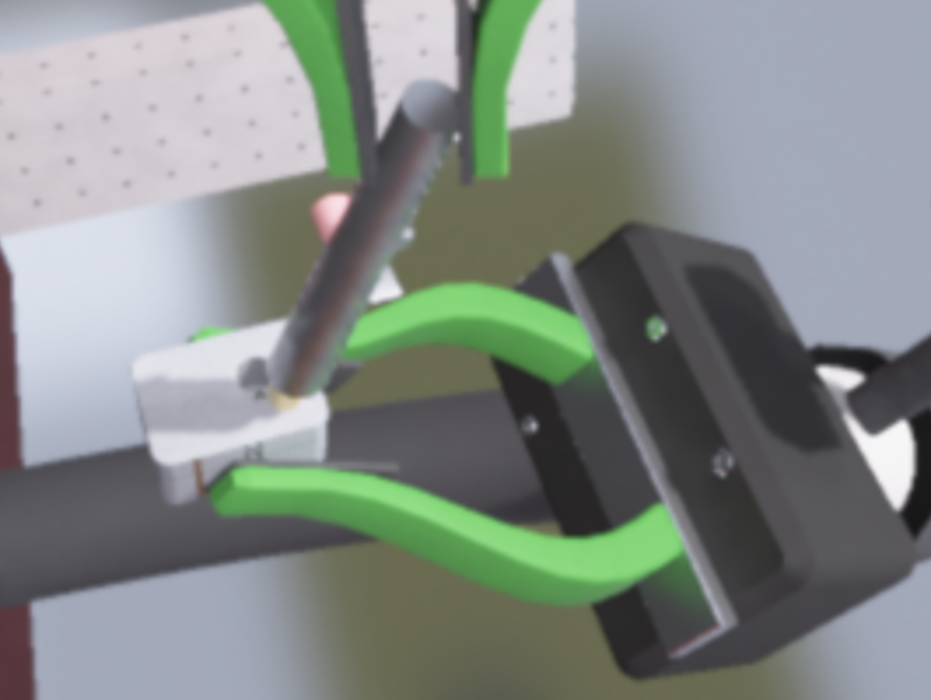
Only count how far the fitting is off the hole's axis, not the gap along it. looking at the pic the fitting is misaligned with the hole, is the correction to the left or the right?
to the left
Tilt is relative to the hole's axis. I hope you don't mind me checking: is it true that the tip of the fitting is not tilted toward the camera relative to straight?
Yes
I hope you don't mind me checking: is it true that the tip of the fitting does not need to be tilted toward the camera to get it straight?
No
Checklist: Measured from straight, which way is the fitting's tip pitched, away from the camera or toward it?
The tip is pitched 3° away from the camera.
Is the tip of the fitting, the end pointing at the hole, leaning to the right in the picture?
No
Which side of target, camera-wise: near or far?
Near.
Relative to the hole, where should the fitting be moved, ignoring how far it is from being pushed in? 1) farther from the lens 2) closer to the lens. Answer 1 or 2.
1
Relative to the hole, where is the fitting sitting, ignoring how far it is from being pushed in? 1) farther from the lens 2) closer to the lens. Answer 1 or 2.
2
